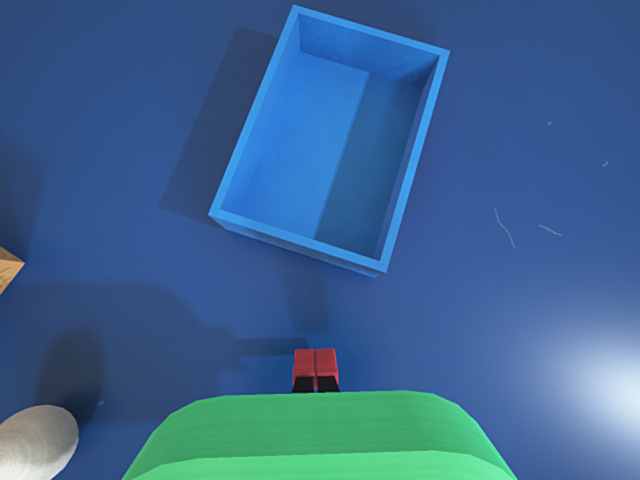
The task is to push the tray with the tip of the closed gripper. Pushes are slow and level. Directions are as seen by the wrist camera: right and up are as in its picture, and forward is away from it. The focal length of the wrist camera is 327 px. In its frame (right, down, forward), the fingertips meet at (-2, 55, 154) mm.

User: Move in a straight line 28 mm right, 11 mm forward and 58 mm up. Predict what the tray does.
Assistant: It slides, and turns counterclockwise by about 15° (seen from above).

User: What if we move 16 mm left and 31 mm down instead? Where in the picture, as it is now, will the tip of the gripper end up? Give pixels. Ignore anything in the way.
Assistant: (280, 421)

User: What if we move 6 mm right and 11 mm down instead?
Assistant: (328, 379)

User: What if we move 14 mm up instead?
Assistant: (315, 326)

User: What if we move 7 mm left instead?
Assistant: (300, 356)

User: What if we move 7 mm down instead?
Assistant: (315, 370)
